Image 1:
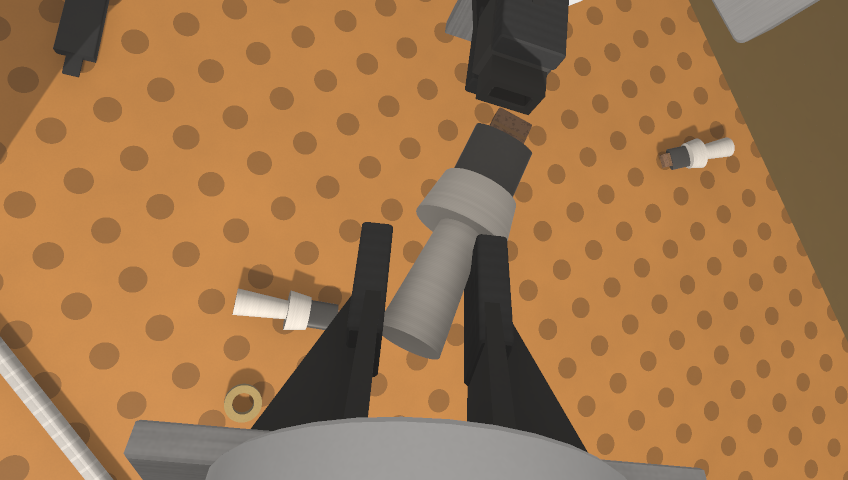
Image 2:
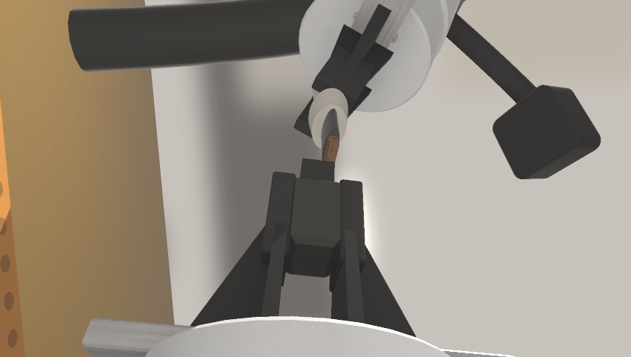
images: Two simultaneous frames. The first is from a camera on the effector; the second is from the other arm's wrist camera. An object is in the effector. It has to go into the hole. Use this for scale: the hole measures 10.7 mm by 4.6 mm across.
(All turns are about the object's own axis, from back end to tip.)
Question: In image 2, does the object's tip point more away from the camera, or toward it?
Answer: toward
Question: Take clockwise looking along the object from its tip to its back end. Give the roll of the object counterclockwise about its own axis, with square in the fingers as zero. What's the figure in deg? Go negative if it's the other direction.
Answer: 9
